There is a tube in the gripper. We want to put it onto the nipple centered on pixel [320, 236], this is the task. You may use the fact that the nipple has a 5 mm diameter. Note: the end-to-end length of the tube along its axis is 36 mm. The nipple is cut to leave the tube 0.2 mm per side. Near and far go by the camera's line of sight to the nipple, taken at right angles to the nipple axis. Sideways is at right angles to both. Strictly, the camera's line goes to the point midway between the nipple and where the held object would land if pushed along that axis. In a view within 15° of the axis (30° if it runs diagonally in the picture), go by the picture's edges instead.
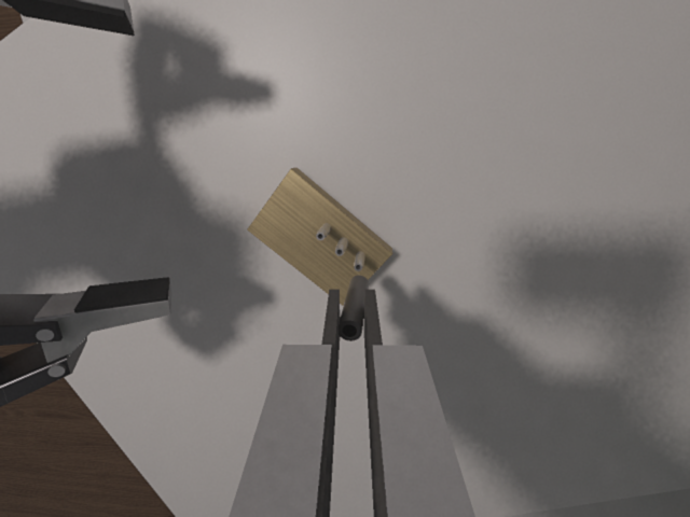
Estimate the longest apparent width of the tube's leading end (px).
19 px
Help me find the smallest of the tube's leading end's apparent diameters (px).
17 px
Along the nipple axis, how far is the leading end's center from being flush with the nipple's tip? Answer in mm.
3 mm
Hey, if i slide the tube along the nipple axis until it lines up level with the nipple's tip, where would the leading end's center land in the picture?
(359, 281)
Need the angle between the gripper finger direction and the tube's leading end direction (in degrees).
7 deg
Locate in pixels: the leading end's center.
(359, 283)
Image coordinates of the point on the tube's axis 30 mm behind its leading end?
(351, 320)
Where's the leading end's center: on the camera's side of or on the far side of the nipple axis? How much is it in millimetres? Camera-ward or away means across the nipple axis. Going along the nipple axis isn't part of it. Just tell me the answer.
far side, 13 mm
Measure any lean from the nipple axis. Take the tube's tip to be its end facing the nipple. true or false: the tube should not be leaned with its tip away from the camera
false
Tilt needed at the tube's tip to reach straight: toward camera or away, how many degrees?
Away, 5°
